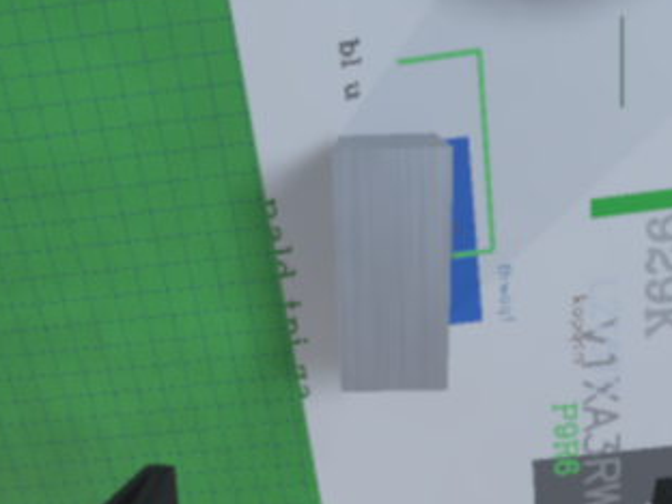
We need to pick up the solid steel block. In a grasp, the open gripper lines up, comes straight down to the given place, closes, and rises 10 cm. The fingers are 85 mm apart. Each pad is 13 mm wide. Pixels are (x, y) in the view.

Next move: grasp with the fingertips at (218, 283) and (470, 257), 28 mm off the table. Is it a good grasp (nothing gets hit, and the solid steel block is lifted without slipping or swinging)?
Yes
